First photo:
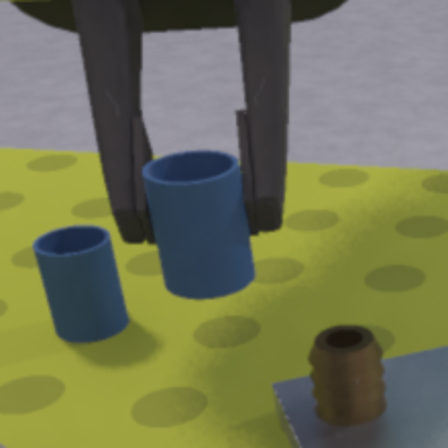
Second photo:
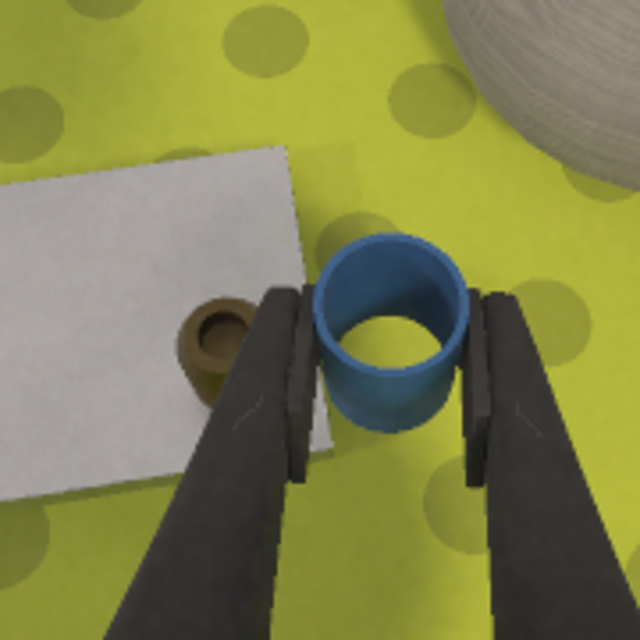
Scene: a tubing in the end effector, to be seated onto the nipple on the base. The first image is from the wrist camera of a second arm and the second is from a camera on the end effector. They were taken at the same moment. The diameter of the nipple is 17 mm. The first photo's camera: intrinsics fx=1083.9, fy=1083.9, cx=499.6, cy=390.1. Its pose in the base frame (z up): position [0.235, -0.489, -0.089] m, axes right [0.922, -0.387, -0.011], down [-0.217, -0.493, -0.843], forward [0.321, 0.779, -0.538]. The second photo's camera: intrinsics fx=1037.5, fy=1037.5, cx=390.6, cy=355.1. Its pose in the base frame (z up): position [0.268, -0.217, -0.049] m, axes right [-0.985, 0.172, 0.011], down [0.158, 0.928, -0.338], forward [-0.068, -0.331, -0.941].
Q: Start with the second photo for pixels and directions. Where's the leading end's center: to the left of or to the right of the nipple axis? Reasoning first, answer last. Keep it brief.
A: Leading end at [389, 370], nipple at [223, 334]
Gap along the axis ≈ 12.9 mm
Pushed straight on, it lands at [388, 396]
Its miss has a component of 149.8 px to the right
Scale that way ≈ 6.16 px/mm
Offset = 149.8 / 6.16 = 24.3 mm
So: Right
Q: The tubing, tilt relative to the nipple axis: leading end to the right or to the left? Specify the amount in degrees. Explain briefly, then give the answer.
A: Leading end at [389, 370]
20 mm back along its center line: [390, 321]
If it were straight, that would be at [390, 321]
The difference has a component of 0.0 px to the left
At about 7.58 px/mm, that's 0.0 / 7.58 = 0.0 mm
Its top leans asin(0.0 / 20) = 0° that way
So: 0 deg
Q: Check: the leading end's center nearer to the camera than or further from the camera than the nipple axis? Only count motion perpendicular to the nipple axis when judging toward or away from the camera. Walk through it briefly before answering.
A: The second photo: leading end at [389, 370], nipple at [223, 334]
The first photo: leading end at [210, 279], nipple at [344, 338]
Let g be the gap along the axis, d the offset away from the second photo's camera, and s the offset to the right in the second photo
s ≈ 24.3 mm
In the second photo it looks -13.9 mm out along the axis: 0.38 g + 0.91 d - 0.17 s = -13.9
In the first photo it looks 15.7 mm out along the axis: 0.87 g - 0.47 d - 0.13 s = 15.7
Solving: g = 13.0 mm, d = -16.1 mm
So: Nearer
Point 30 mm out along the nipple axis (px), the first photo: [331, 214]
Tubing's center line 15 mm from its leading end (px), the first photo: [199, 216]
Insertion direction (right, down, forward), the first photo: [0.01, 0.84, 0.54]
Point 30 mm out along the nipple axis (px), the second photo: [192, 256]
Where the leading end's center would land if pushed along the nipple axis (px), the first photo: [219, 330]
